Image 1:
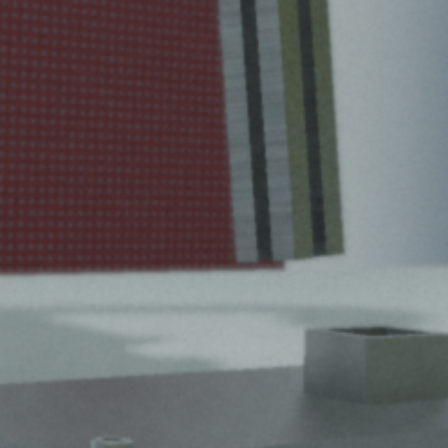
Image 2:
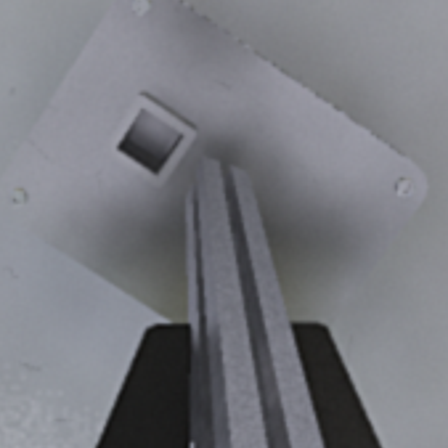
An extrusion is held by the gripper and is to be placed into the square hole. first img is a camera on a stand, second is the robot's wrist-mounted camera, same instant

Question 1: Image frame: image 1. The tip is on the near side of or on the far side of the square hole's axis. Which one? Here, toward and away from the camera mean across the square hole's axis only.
Near side

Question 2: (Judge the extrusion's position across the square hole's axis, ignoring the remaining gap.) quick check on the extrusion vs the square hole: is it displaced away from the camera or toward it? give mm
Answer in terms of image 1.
toward the camera, 11 mm

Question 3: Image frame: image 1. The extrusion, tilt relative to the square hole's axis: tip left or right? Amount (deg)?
Right, 5°

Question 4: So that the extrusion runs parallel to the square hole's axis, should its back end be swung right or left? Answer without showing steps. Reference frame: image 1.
Right

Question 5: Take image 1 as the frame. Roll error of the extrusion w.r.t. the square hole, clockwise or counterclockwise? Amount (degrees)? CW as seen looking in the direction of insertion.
Counterclockwise, 14°

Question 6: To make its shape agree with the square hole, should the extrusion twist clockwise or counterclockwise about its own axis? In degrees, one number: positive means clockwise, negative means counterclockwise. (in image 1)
14

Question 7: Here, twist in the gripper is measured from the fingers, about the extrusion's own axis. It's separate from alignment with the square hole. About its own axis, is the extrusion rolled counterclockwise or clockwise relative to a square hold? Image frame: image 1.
Clockwise

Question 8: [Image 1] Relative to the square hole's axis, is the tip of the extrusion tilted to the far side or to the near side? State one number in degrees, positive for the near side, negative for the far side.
-1
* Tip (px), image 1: [291, 258]
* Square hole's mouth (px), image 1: [378, 331]
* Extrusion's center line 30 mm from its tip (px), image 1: [275, 26]
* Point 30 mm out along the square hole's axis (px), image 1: [383, 113]
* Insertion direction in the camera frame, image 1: [-0.03, 1.00, 0.03]
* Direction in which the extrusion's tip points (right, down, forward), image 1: [0.06, 1.00, 0.05]
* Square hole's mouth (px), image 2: [150, 141]
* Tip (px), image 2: [216, 185]
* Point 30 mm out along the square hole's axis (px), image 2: [138, 164]
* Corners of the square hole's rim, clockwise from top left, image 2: [142, 107], [184, 135], [157, 175], [115, 148]
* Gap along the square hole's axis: 10 mm
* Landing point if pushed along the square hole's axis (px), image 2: [216, 176]
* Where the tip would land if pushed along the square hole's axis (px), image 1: [289, 337]
